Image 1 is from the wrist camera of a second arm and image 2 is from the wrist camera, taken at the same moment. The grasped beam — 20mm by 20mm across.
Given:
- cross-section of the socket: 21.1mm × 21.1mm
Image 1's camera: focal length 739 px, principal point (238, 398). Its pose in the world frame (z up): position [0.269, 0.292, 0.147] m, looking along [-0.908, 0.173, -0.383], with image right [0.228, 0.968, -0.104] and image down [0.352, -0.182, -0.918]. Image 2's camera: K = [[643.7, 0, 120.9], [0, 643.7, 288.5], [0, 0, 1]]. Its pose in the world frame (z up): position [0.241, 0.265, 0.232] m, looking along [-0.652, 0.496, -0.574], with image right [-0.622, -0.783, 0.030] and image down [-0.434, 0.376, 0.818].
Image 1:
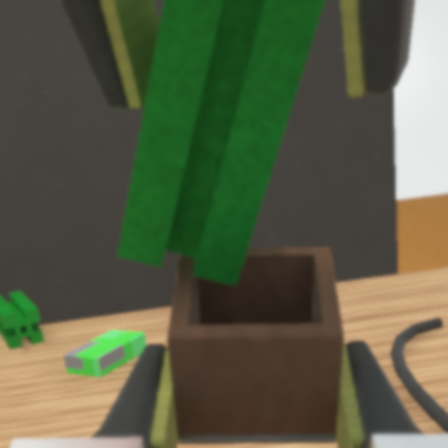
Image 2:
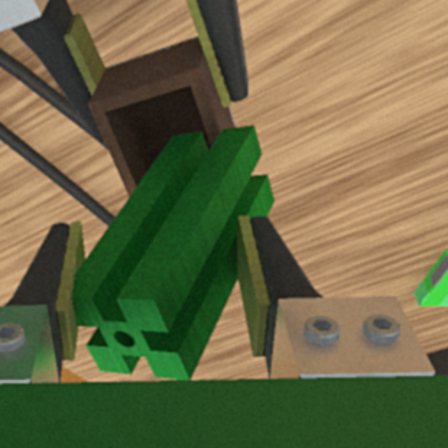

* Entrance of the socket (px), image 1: (255, 287)
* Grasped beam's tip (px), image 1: (182, 242)
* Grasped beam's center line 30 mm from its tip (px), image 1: (225, 67)
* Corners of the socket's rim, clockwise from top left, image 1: (195, 256), (314, 254), (323, 323), (187, 325)
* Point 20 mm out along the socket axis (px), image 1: (253, 173)
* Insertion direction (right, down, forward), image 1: [0.02, 0.75, 0.66]
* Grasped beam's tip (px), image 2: (224, 168)
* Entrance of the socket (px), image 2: (161, 139)
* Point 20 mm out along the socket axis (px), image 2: (150, 182)
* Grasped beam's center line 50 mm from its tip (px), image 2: (137, 316)
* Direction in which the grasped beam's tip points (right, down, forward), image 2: [0.42, -0.67, 0.61]
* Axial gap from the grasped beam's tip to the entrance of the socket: 3.4 mm
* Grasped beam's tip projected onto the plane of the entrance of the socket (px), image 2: (224, 161)
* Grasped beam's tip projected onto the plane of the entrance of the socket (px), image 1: (184, 259)
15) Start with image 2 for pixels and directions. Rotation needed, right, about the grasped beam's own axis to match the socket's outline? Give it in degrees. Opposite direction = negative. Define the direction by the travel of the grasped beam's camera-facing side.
-1
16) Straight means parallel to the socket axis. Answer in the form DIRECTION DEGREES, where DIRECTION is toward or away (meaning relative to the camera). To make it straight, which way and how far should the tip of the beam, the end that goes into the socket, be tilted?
away 8
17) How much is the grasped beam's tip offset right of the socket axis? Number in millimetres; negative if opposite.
15.6
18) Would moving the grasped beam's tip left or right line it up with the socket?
Left
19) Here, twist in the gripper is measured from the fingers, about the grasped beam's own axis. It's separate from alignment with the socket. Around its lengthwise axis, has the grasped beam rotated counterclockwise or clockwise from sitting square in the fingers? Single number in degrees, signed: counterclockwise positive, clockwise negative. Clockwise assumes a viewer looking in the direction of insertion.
19
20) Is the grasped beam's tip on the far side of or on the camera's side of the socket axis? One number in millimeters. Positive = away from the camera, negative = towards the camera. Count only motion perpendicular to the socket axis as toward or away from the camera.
2.7
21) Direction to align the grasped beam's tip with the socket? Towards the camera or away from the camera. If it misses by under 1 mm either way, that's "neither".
Towards
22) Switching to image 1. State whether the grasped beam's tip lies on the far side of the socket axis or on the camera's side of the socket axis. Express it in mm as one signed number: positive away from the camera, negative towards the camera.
10.4
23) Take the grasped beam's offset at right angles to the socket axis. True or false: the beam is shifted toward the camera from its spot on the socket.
False
